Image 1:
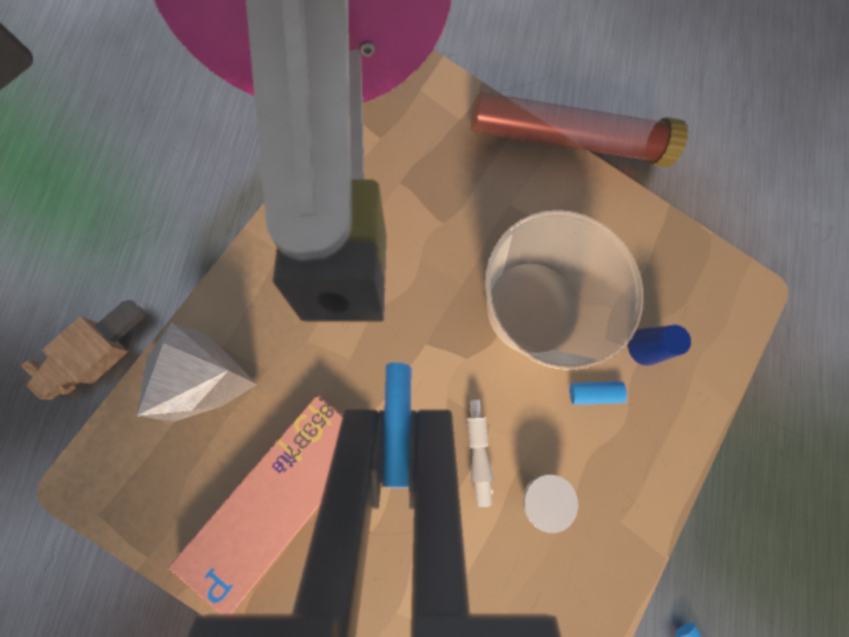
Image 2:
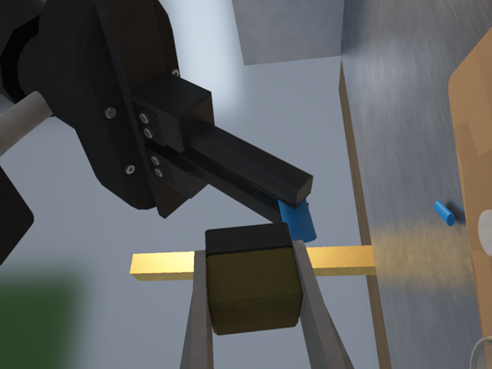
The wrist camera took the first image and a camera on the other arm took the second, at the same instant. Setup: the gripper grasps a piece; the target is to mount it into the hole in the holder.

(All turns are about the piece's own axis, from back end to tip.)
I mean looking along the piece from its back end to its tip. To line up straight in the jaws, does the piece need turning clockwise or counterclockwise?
Clockwise

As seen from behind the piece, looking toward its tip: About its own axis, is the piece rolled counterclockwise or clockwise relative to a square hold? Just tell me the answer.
Counterclockwise
